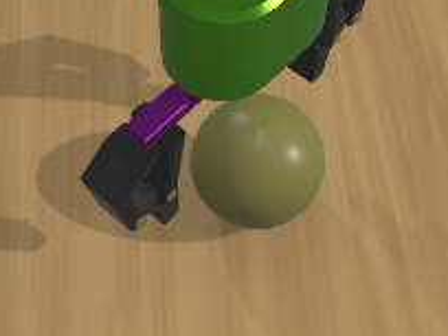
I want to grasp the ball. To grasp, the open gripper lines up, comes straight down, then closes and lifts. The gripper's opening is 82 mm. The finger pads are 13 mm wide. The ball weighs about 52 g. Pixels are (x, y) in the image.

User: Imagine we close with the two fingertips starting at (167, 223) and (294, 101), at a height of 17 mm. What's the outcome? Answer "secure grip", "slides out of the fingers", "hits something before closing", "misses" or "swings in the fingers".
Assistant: secure grip
